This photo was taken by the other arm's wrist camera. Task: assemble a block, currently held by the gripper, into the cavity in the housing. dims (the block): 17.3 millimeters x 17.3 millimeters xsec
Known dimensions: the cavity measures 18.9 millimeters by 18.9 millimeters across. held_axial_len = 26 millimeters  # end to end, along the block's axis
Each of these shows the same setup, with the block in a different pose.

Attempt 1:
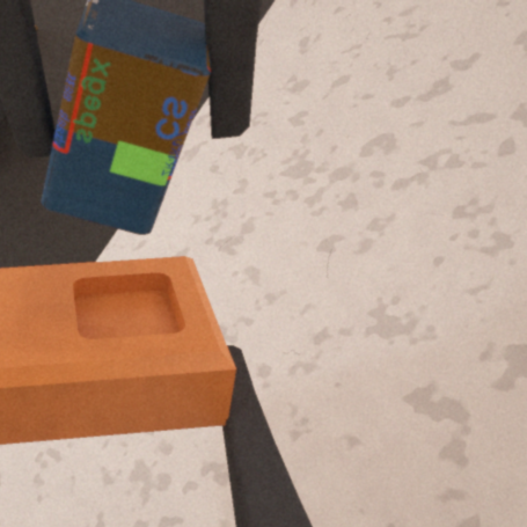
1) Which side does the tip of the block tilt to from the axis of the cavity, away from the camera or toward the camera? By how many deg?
6.2° away

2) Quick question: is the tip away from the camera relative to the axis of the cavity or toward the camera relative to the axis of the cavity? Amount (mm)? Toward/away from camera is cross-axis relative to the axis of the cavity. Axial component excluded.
1.6 mm toward

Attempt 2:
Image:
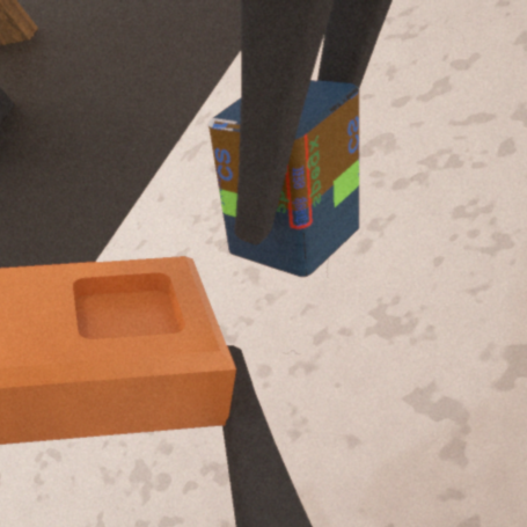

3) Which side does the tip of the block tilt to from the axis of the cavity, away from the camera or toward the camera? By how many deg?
4.3° away

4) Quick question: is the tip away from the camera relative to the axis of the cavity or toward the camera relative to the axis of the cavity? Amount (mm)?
11.2 mm away

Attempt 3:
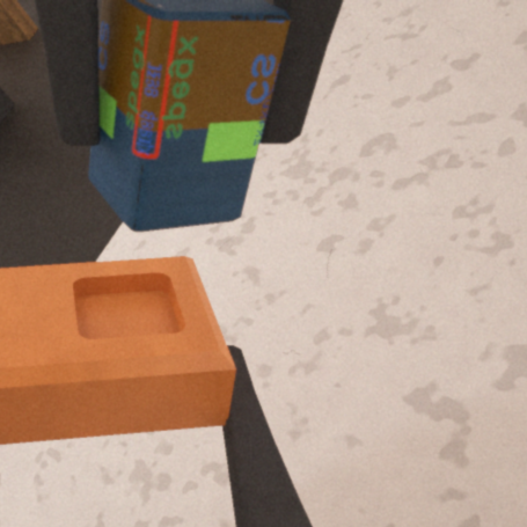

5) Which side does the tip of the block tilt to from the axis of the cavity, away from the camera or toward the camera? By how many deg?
1.3° toward

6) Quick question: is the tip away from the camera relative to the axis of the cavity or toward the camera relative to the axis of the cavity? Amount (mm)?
11.4 mm toward

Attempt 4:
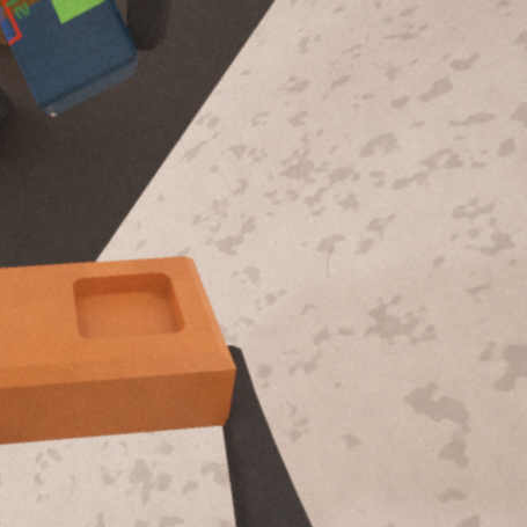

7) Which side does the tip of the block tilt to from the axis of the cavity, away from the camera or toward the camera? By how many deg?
25.0° toward

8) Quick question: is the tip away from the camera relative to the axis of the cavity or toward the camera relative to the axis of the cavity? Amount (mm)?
13.9 mm away

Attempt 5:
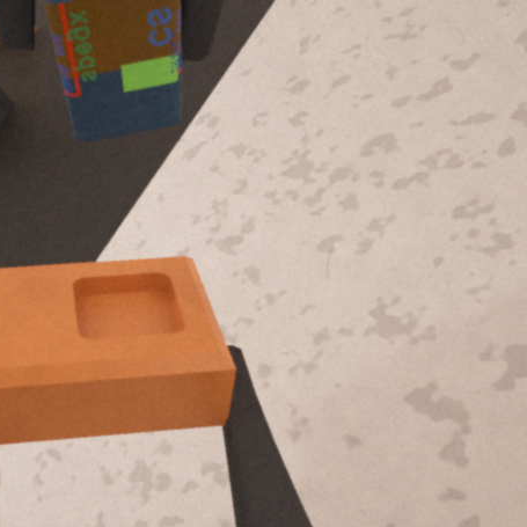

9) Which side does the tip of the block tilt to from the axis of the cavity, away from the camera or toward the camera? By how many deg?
25.8° away

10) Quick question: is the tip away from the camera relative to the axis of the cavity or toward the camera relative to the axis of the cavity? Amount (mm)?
12.1 mm away

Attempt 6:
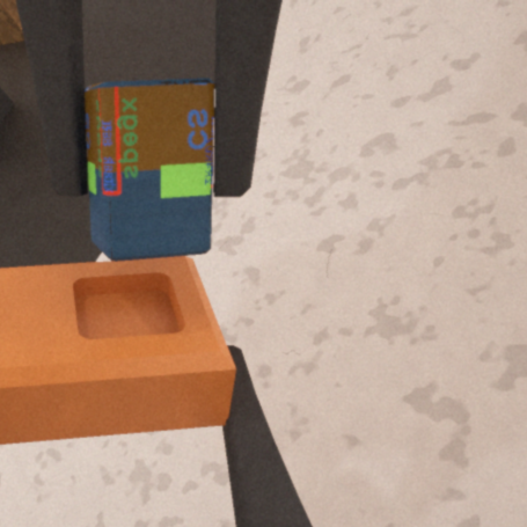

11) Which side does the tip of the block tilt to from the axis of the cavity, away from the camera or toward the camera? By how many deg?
19.5° toward

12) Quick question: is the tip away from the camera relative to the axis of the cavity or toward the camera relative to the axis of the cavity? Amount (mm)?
0.5 mm toward

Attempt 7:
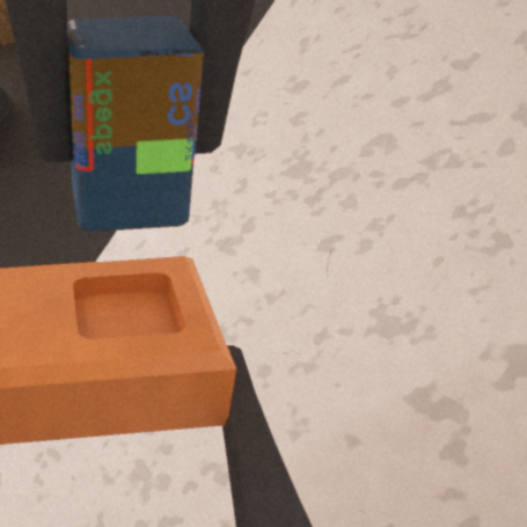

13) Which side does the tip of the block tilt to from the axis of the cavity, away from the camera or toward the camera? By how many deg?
0.0°

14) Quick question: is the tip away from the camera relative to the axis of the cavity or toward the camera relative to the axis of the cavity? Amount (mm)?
0.0 mm

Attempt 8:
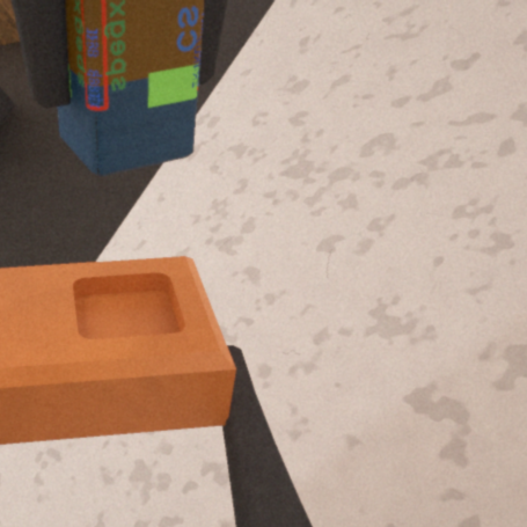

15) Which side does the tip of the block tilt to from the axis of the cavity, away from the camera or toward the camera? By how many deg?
1.9° away

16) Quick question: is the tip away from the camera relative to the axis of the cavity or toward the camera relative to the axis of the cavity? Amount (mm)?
5.6 mm away
